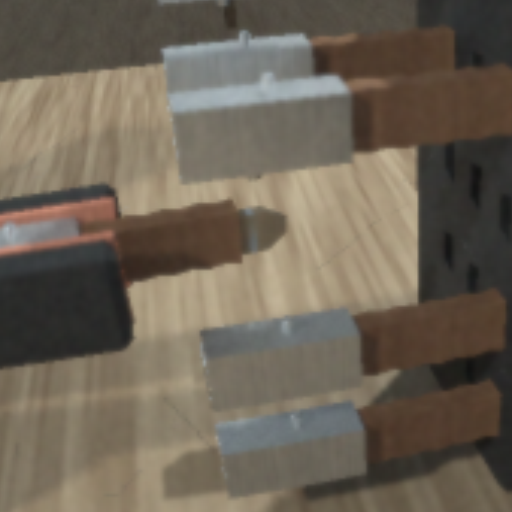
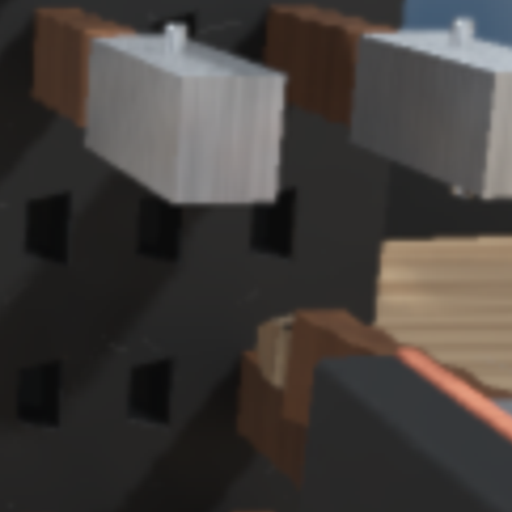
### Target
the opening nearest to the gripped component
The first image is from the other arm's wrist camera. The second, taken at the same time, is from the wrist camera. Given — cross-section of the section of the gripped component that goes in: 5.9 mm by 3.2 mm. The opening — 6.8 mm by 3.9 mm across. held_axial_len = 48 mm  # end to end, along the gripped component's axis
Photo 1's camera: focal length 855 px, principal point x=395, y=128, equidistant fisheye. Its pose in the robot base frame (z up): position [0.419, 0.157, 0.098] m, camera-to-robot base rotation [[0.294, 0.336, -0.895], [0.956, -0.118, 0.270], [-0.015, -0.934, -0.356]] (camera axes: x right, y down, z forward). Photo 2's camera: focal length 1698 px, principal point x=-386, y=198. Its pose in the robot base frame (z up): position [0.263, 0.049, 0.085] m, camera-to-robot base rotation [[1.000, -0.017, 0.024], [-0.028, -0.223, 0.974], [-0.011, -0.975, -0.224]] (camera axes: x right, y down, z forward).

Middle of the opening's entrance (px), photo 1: x=474, y=184
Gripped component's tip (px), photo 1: x=284, y=222
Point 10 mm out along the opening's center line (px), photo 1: x=407, y=194
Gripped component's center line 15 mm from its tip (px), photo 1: x=177, y=241
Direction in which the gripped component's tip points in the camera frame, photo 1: [0.92, -0.14, 0.37]
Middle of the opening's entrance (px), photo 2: x=160, y=226
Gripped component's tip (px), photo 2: x=265, y=337
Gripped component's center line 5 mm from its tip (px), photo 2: x=300, y=356
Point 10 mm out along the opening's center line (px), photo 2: x=200, y=254
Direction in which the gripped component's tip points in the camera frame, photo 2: [-0.14, -0.21, 0.97]
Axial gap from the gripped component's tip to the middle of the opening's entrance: 27.2 mm
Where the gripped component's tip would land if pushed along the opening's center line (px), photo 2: x=147, y=248
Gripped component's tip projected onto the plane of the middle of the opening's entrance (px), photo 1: x=471, y=194
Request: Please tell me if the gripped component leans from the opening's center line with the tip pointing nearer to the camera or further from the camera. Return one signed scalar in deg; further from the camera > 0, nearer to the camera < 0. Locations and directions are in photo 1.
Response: 6
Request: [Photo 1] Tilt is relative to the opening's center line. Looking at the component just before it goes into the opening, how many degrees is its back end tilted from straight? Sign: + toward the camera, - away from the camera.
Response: +6°
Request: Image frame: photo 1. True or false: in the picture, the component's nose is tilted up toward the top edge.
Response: True
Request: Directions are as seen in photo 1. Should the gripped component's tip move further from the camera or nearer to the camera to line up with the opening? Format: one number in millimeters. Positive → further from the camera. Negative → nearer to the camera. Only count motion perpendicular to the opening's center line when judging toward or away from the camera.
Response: -1.9
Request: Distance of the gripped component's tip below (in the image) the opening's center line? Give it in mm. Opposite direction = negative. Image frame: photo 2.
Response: 2.1
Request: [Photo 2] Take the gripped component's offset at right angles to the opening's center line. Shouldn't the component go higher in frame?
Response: Yes
